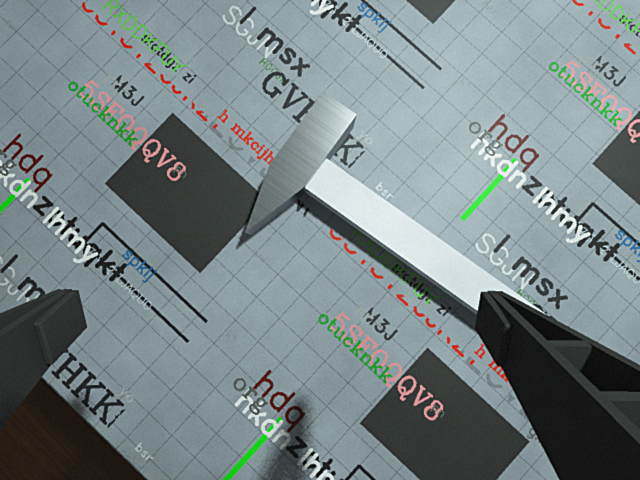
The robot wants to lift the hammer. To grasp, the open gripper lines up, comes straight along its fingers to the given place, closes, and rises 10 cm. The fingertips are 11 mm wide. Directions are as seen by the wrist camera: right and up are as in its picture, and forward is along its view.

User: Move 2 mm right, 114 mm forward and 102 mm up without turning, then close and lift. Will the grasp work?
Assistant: No.

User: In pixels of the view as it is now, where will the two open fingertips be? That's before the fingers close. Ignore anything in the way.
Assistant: (211, 76) and (398, 77)
